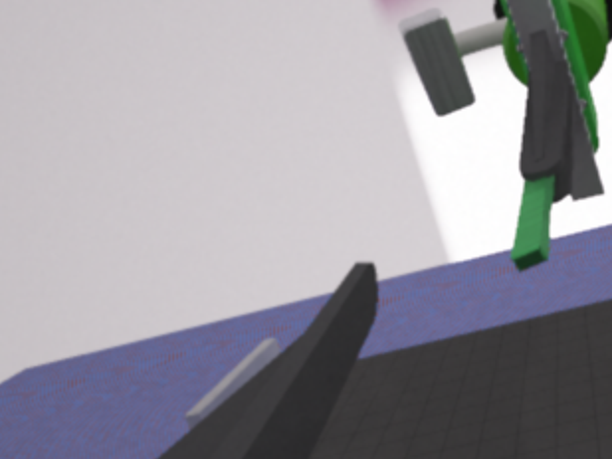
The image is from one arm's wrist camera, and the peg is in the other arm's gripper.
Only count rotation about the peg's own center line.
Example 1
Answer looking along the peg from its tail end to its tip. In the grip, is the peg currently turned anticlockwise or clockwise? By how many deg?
10° clockwise
